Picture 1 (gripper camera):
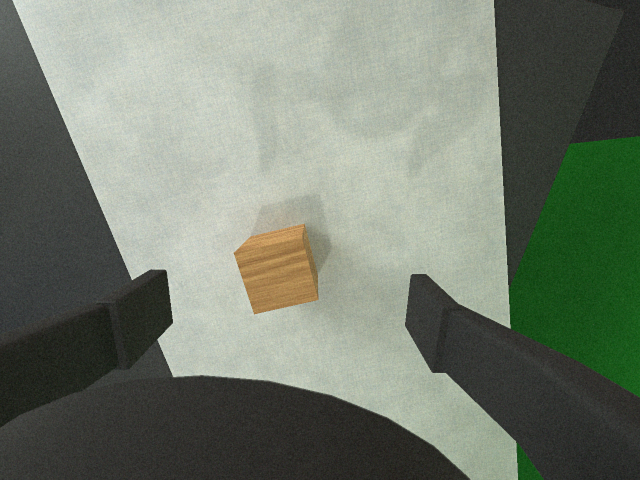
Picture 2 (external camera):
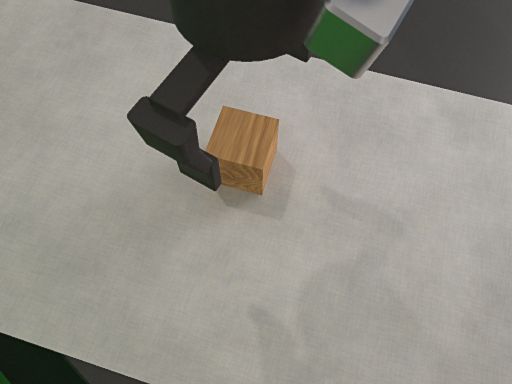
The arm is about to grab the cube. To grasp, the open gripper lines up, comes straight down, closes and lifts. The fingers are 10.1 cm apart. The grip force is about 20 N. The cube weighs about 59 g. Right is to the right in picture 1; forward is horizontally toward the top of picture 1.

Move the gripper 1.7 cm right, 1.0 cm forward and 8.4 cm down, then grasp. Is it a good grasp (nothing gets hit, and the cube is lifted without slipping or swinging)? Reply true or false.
false

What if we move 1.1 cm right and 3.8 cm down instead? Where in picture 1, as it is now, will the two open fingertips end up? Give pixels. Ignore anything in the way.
[225, 266] and [404, 269]

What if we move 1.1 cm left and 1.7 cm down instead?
[166, 281] and [373, 284]
